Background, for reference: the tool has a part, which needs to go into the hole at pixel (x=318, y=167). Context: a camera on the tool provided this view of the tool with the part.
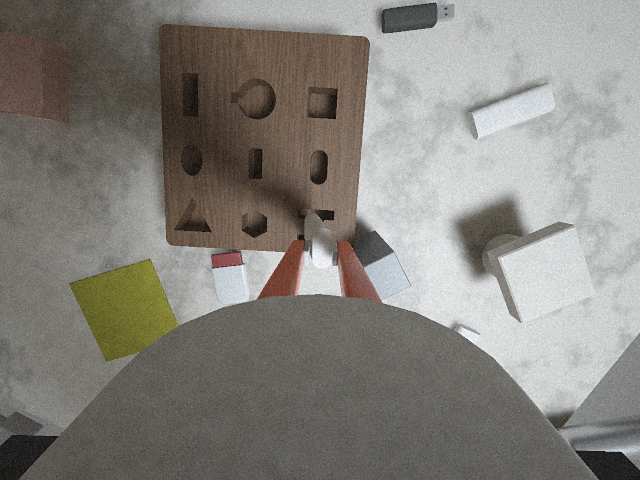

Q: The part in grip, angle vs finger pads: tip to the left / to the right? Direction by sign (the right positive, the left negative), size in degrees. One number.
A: -7

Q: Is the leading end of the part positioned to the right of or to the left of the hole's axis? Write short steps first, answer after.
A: Tip at (311, 228), hole at (318, 167)
Gap along the axis ≈ 7.7 mm
Pushed straight in, it lands at (312, 226)
Its miss has a component of 6.7 px to the left
Scale that way ≈ 1.54 px/mm
Offset = 6.7 / 1.54 = 4.4 mm
Final answer: left

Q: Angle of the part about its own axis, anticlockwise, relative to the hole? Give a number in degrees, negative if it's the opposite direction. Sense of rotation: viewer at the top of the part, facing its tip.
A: +2

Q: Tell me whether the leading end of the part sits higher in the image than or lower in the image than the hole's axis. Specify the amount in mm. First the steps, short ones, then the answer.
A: Tip at (311, 228), hole at (318, 167)
Gap along the axis ≈ 7.7 mm
Pushed straight in, it lands at (312, 226)
Its miss has a component of 59.1 px toward the bottom of the picture
Scale that way ≈ 1.55 px/mm
Offset = 59.1 / 1.55 = 38.1 mm
Final answer: lower, 38.1 mm

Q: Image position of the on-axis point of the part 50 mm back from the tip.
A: (321, 246)

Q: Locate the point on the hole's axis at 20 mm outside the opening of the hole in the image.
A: (318, 167)
